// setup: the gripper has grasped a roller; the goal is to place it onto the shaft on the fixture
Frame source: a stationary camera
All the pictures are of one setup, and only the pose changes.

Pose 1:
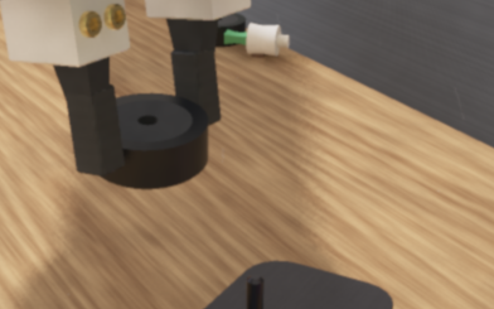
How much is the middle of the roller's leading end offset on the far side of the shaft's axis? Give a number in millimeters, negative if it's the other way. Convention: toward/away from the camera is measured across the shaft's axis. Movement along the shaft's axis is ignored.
14.4

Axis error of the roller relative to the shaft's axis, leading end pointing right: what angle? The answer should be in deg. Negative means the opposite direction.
-1

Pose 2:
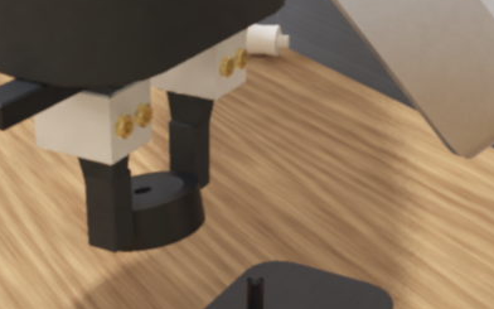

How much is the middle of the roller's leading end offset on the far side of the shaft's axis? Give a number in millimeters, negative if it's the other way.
20.5

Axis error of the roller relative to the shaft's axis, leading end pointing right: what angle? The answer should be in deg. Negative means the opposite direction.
10

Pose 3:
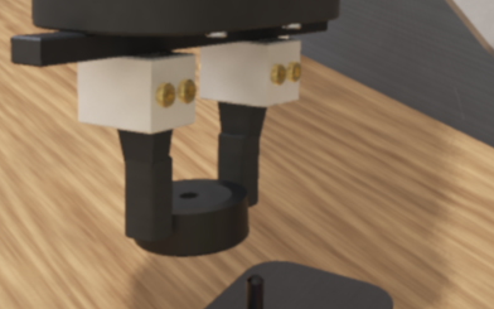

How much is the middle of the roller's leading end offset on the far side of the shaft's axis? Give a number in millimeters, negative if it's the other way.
11.6

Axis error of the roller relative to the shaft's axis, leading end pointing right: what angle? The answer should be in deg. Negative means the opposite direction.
3

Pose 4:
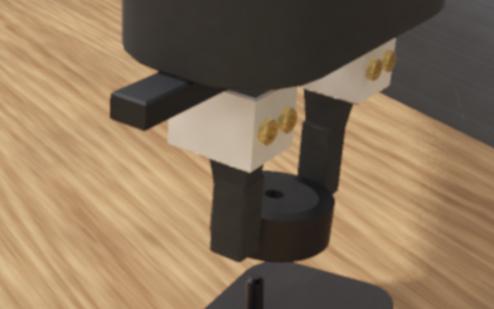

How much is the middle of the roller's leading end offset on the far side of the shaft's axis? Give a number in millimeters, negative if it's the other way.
1.5

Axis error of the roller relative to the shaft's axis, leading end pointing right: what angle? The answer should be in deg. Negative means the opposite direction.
-5

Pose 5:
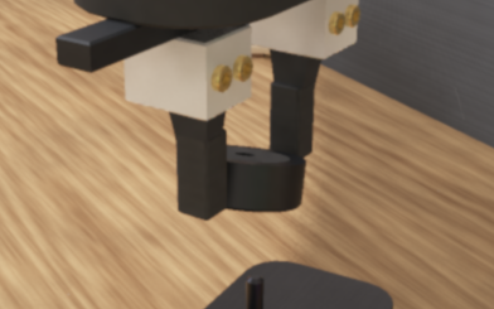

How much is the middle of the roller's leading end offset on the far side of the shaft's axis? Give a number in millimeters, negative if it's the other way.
2.6

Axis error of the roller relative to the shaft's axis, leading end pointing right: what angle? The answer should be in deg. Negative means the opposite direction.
-5

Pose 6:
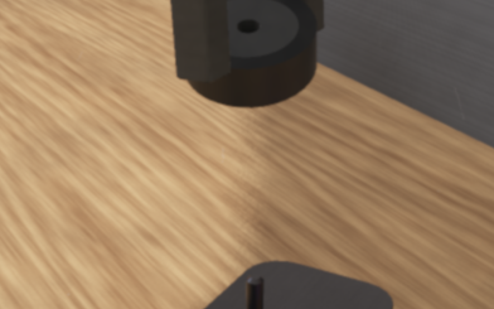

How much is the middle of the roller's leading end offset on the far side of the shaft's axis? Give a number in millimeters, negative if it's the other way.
-3.6

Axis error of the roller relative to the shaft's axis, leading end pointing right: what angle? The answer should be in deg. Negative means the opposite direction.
3

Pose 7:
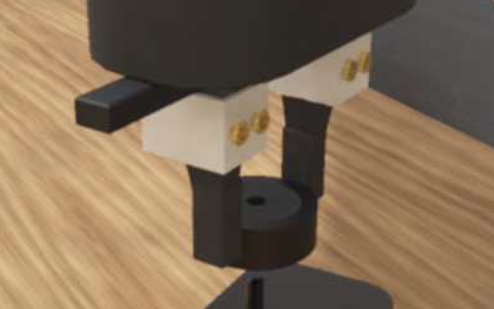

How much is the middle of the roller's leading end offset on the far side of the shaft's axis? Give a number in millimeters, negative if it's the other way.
0.0

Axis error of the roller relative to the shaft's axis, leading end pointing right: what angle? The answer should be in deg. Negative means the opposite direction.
0

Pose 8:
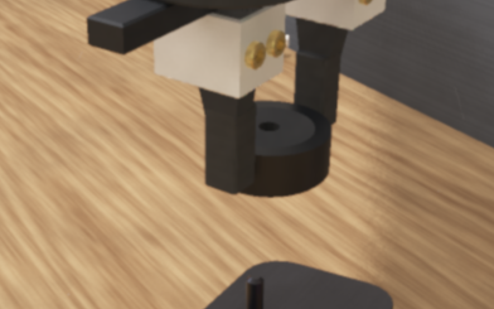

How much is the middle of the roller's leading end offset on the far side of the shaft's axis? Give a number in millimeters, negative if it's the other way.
3.4

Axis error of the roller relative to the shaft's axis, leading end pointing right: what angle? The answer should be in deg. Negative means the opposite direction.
-1
